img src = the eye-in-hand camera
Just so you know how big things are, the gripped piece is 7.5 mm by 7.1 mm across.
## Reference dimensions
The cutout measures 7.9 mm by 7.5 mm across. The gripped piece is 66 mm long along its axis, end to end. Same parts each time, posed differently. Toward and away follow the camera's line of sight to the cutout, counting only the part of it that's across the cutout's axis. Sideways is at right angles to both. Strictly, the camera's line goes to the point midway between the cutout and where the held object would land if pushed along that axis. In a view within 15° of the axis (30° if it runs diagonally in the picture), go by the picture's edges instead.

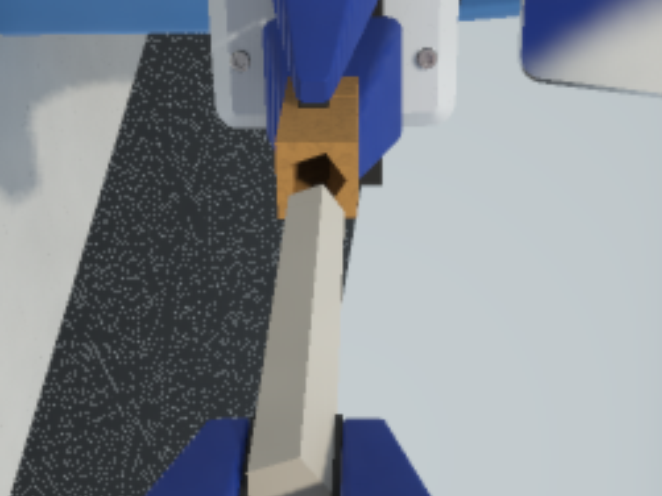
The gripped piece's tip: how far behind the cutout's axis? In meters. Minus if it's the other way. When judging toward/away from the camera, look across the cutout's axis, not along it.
0.000
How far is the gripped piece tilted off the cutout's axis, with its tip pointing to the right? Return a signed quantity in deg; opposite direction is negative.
0
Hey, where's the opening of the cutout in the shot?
(317, 181)
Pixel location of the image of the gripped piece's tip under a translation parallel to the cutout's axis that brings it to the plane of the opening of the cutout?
(317, 181)
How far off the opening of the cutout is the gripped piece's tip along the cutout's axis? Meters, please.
0.012 m

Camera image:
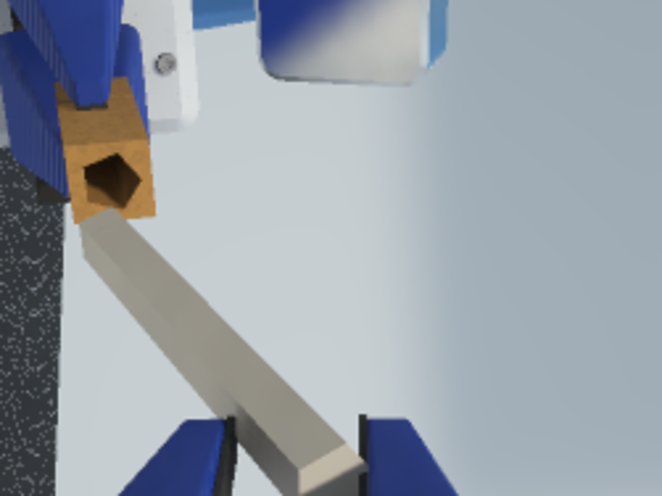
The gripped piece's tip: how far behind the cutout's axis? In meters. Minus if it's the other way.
+0.003
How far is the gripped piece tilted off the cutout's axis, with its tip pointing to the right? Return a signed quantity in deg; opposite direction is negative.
-13
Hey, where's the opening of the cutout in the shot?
(111, 182)
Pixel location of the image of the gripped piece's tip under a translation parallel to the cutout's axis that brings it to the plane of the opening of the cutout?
(99, 204)
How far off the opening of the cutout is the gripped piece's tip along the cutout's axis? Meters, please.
0.012 m

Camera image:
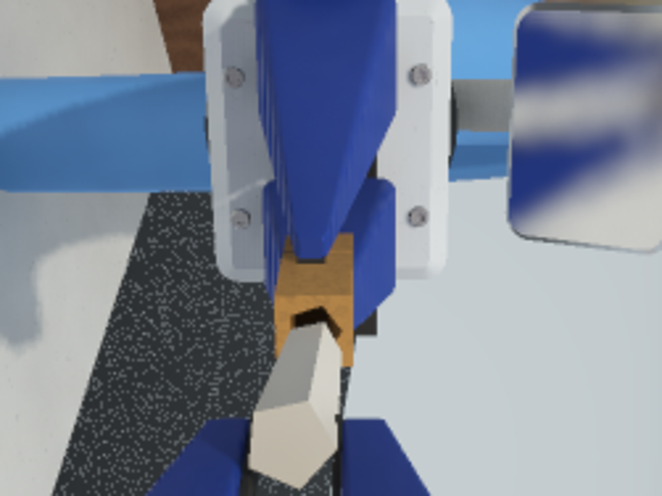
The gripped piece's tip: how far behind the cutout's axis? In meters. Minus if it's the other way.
-0.001
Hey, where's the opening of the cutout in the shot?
(313, 331)
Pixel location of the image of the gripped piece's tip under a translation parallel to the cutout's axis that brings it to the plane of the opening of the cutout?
(315, 322)
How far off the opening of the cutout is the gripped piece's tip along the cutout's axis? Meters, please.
0.011 m

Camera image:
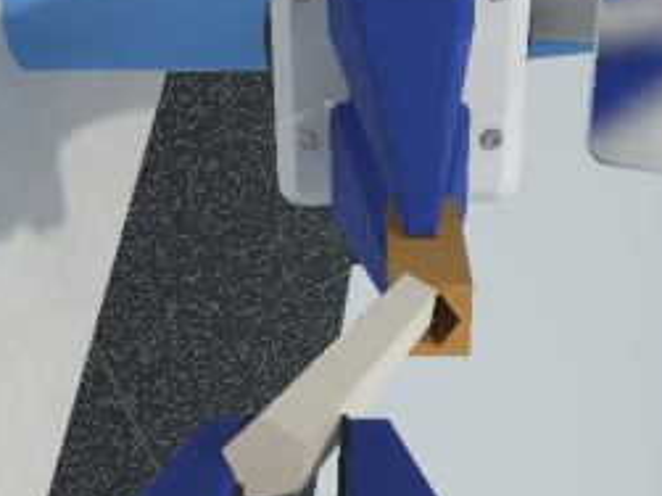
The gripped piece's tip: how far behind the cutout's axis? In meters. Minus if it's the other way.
-0.005
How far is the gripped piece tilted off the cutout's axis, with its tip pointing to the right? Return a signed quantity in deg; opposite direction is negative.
+11
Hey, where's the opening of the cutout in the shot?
(430, 320)
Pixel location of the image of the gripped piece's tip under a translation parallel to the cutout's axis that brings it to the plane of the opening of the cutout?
(409, 288)
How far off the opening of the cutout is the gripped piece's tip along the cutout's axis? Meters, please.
0.004 m

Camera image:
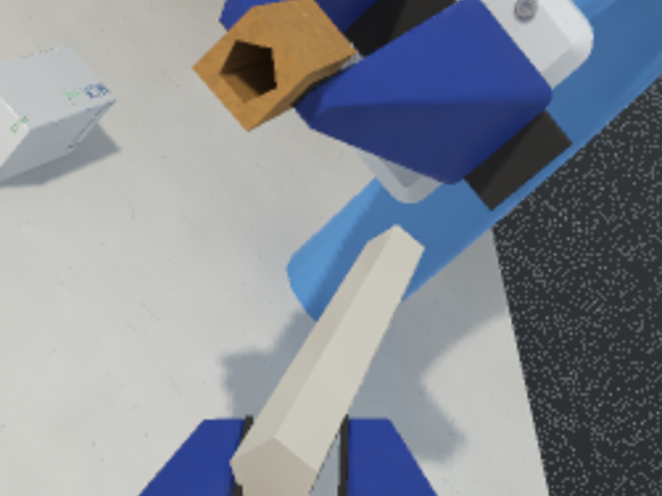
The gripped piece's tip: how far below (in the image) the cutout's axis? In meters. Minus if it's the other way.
+0.022
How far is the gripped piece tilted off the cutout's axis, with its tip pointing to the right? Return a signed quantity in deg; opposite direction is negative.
0
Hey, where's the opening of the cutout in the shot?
(249, 70)
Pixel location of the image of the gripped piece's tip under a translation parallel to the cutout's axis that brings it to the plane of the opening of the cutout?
(397, 250)
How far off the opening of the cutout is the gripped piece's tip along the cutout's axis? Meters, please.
0.002 m

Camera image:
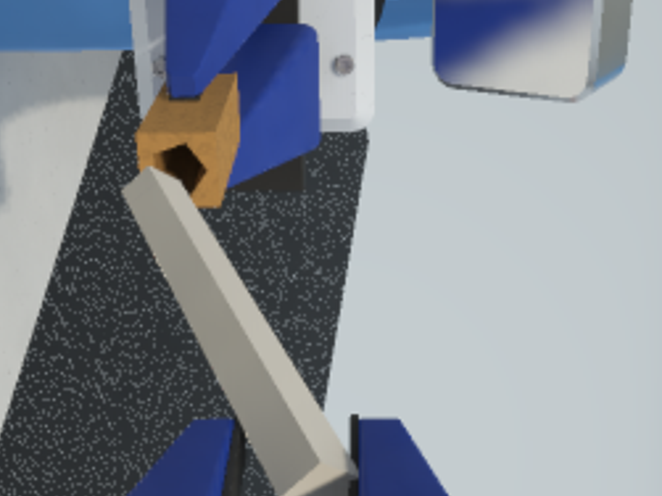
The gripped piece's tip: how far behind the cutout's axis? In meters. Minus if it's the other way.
-0.003
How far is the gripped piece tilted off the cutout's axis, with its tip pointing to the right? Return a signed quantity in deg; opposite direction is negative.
-20
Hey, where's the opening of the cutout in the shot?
(178, 170)
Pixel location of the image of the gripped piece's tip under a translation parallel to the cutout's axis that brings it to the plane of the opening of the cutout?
(173, 147)
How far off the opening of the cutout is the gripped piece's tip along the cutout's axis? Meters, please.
0.021 m
